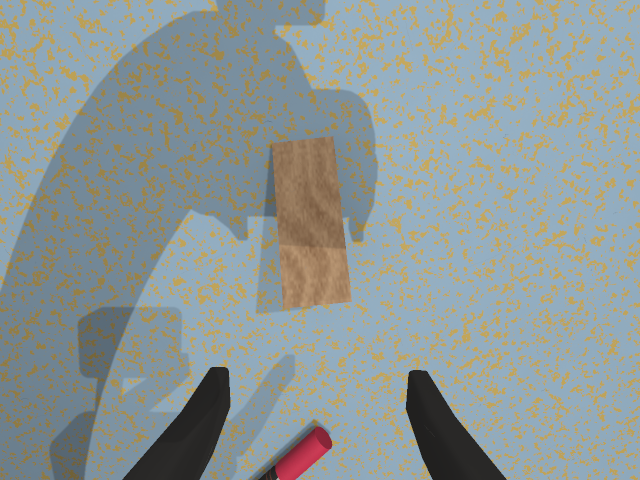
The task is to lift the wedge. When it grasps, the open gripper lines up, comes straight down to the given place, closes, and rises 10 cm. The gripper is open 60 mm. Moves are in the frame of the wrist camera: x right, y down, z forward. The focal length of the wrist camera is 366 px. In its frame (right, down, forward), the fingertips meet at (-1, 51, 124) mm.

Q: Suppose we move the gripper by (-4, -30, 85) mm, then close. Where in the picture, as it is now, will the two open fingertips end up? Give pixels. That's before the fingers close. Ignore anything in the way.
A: (259, 275) and (364, 277)

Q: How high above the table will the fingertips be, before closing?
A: 19 mm

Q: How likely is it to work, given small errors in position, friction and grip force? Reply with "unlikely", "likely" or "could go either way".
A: likely
